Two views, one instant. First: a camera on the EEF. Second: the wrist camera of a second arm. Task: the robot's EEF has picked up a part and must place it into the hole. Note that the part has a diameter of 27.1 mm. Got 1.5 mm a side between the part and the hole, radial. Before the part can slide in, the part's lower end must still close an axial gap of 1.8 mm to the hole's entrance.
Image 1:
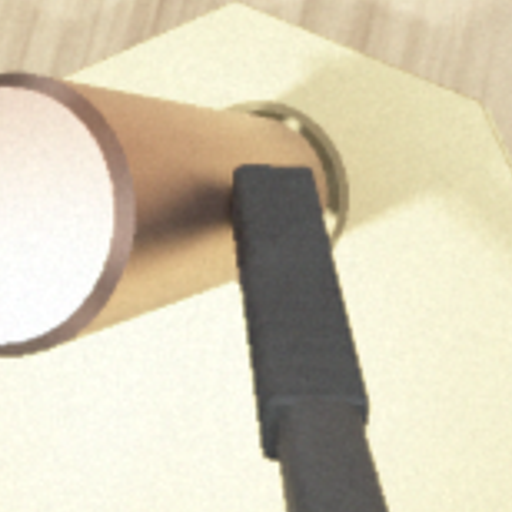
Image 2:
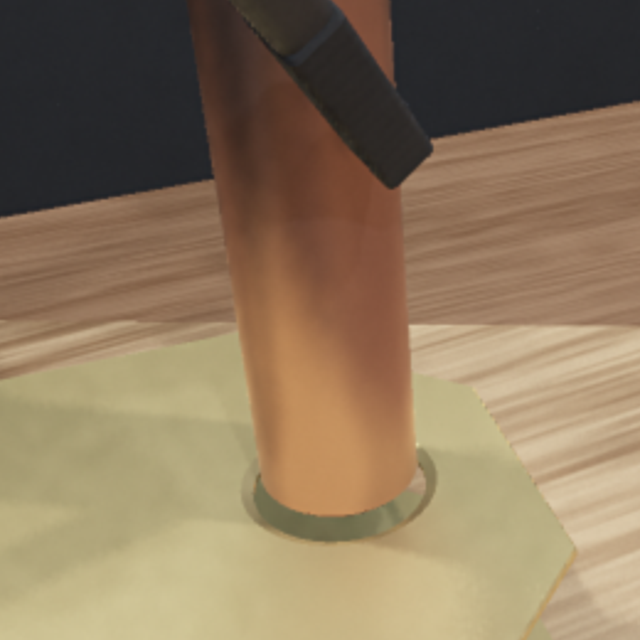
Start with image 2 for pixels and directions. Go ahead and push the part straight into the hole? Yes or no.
Yes. It's lined up and straight, so push it straight in.
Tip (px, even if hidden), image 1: [257, 191]
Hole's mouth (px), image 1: [259, 192]
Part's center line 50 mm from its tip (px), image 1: [176, 197]
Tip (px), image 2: [340, 473]
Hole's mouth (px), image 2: [339, 481]
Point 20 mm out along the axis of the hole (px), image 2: [328, 387]
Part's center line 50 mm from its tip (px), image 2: [312, 212]
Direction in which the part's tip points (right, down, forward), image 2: [-0.02, 0.75, 0.66]
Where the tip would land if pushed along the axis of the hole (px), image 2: [340, 481]
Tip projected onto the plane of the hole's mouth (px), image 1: [259, 190]
